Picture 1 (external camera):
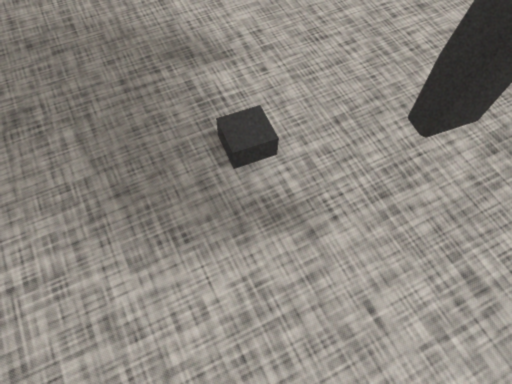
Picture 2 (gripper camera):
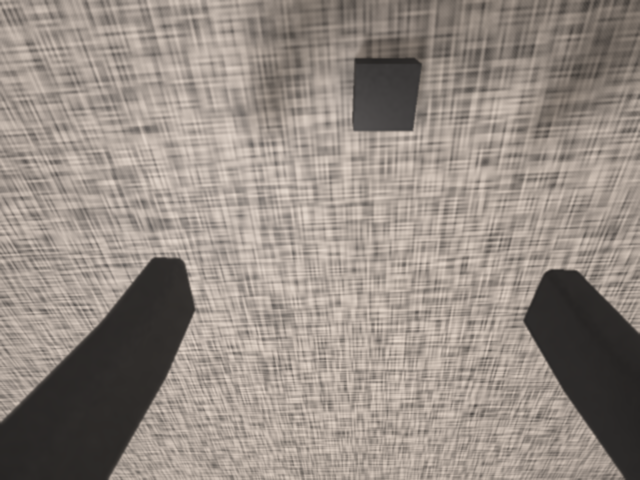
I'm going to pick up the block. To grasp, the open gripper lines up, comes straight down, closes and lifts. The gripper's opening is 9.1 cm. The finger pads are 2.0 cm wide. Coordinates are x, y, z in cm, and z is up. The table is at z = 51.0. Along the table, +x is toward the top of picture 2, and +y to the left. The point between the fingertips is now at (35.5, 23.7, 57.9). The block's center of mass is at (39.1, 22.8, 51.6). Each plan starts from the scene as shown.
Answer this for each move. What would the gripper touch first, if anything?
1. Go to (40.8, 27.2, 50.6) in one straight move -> The block
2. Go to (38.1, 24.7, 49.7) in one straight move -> The table
